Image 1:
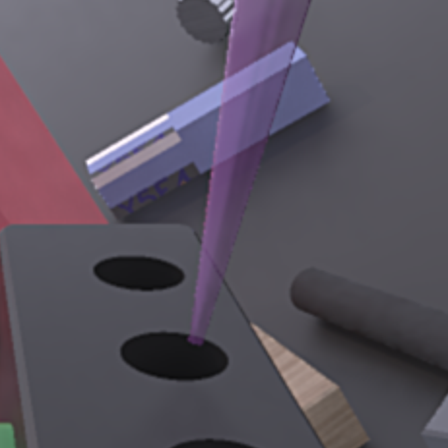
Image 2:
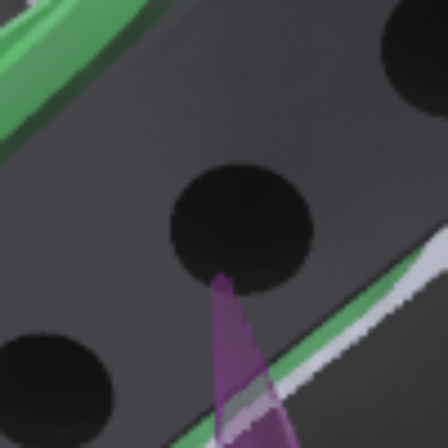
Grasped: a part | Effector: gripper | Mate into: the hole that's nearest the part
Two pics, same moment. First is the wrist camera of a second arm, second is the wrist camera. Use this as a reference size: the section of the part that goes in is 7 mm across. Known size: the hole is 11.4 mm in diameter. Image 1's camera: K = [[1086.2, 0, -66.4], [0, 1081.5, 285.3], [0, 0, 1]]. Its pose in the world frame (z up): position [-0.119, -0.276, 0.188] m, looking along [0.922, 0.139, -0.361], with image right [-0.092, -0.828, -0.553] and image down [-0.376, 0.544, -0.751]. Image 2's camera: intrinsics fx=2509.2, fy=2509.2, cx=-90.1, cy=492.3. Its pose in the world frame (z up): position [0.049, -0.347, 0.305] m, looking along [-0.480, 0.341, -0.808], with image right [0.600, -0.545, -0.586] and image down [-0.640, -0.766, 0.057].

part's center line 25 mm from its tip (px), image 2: [253, 433]
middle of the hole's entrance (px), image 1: [173, 355]
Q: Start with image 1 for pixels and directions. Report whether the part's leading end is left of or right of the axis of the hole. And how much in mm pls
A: right, 2 mm
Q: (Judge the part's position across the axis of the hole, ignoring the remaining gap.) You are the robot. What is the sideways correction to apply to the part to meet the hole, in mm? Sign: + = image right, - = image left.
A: -2 mm
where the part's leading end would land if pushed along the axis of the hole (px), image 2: [224, 265]
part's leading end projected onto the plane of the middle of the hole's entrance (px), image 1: [192, 369]
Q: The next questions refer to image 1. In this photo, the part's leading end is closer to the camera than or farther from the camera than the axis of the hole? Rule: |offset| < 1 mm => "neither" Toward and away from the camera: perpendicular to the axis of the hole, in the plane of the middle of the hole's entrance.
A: closer
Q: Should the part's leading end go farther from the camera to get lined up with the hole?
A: yes
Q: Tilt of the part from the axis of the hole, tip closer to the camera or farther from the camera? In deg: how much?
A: closer, 9.3°
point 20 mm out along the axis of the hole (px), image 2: [215, 340]
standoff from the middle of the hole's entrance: 3 mm
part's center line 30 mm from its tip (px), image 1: [262, 46]
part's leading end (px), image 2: [220, 282]
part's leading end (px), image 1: [195, 341]
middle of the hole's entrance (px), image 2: [241, 230]
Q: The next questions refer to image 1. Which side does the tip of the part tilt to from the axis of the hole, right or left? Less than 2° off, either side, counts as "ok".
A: left
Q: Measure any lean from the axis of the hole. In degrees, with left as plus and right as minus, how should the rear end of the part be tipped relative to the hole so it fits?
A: +5.9°
